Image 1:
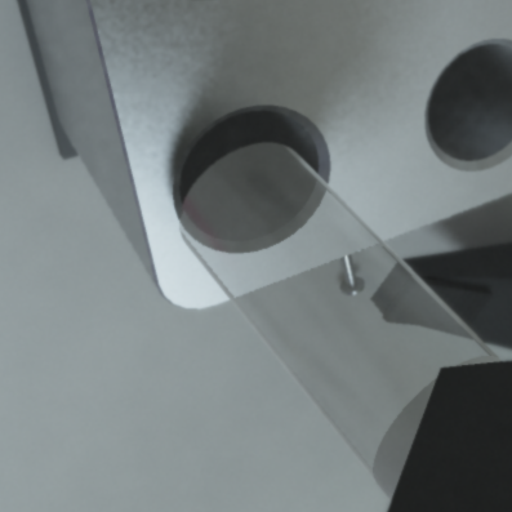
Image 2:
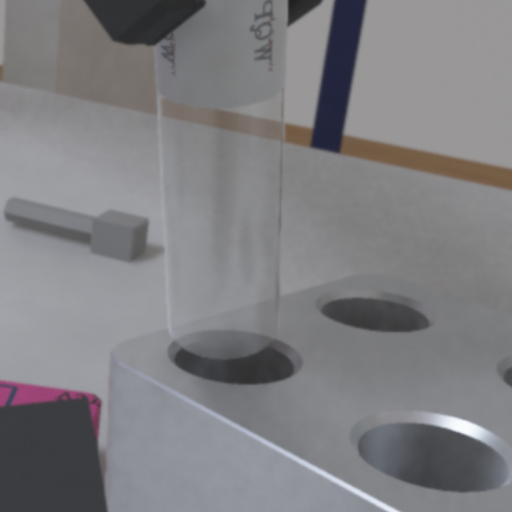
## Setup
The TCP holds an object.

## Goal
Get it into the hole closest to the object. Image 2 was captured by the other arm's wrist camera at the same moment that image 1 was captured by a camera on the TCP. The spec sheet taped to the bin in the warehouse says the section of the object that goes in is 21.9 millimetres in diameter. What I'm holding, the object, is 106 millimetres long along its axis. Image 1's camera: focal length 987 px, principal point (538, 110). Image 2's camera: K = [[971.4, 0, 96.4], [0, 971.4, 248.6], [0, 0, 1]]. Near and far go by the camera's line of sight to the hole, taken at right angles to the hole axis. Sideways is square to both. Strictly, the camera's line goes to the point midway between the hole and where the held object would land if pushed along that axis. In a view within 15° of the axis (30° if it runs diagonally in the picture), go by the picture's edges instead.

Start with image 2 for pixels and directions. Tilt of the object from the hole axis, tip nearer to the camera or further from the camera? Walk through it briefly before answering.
If it were straight, the object would be seen about 68° from end-on
It's seen about 53° from end-on
Its back end leans 68 - 53 = 15° nearer to the camera, so its tip points further from the camera
=> Further

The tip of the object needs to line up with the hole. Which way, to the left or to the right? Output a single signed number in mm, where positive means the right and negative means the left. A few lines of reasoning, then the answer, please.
Tip at (223, 328), hole at (234, 355)
Gap along the axis ≈ 4.4 mm
Pushed straight in, it lands at (221, 348)
Its miss has a component of 13.0 px to the left
Scale that way ≈ 5.07 px/mm
Offset = 13.0 / 5.07 = 2.6 mm
=> 2.6

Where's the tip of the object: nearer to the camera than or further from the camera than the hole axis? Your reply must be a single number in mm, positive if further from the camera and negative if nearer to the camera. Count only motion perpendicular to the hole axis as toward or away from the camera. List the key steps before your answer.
Image 2: tip at (223, 328), hole at (234, 355)
Image 1: tip at (242, 197), hole at (255, 180)
Let g be the gap along the axis, d the offset away from image 2's camera, and s the offset to the right in image 2
s ≈ -2.6 mm
In image 2 it looks 5.1 mm out along the axis: 0.92 g + 0.4 d = 5.1
In image 1 it looks 0.7 mm out along the axis: 0.53 g - 0.81 d - 0.24 s = 0.7
Solving: g = 4.3 mm, d = 2.8 mm
=> 2.8

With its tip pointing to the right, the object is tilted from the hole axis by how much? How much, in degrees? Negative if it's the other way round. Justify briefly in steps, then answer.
Tip at (223, 328)
50 mm back along its center line: (220, 95)
If it were straight, that would be at (241, 76)
The difference has a component of 18.5 px to the left
At about 5.66 px/mm, that's 18.5 / 5.66 = 3.3 mm
Its back end leans asin(3.3 / 50) = 4° that way, so its tip points to the right
=> 4
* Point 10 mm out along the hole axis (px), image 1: (278, 206)
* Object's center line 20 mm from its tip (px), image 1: (309, 273)
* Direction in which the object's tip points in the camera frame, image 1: [-0.66, -0.51, 0.55]
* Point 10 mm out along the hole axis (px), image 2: (238, 308)
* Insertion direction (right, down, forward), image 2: [-0.03, 0.95, 0.30]
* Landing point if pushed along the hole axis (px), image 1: (232, 186)

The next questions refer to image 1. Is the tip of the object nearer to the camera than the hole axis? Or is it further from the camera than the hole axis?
Nearer

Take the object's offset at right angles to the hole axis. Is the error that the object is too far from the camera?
No

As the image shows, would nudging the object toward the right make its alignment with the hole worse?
No

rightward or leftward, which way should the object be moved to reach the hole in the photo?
rightward
